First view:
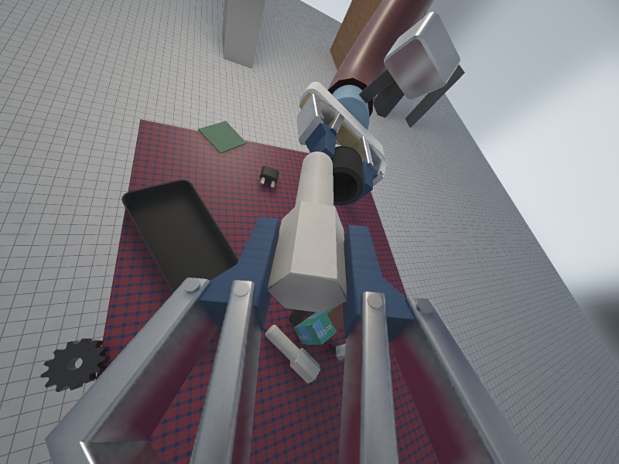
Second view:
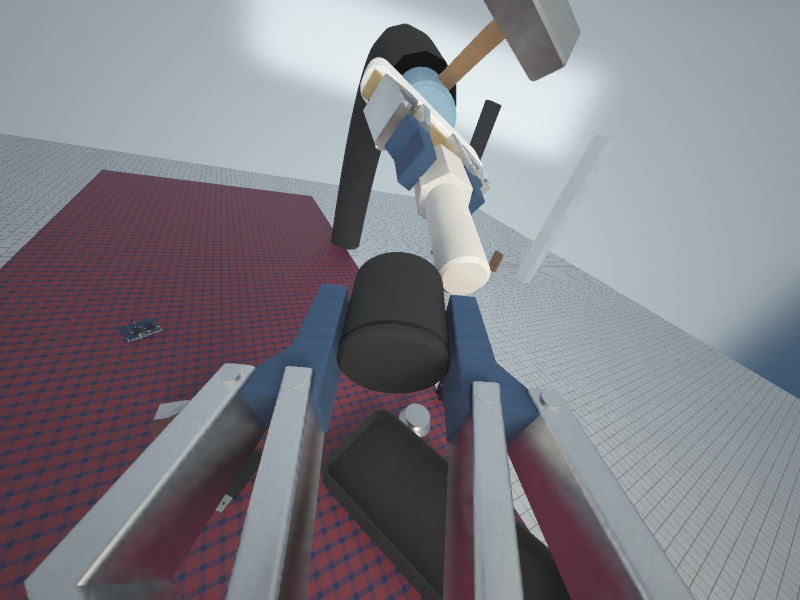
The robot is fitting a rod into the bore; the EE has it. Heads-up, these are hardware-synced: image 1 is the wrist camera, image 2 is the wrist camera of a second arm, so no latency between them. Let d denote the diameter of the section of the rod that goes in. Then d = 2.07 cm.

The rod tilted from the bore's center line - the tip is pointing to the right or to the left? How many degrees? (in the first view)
left, 5.1°
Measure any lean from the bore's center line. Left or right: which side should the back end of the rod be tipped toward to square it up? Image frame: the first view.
Left
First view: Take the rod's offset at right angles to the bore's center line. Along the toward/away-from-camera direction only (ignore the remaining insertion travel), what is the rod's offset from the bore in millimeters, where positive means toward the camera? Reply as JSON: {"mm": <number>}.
{"mm": 17.3}
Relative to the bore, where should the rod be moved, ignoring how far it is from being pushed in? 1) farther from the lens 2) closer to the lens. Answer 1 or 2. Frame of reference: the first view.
1
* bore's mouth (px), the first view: x=339, y=187
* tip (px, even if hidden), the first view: x=317, y=165
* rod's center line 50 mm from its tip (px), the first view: x=313, y=212
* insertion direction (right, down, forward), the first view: [0.15, -0.71, 0.69]
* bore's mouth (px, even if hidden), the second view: x=398, y=287
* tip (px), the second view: x=464, y=279
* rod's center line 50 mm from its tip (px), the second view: x=446, y=210
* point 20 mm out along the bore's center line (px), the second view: x=401, y=256
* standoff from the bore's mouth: 3.0 mm
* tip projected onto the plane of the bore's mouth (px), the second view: x=465, y=284
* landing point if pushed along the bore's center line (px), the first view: x=318, y=163
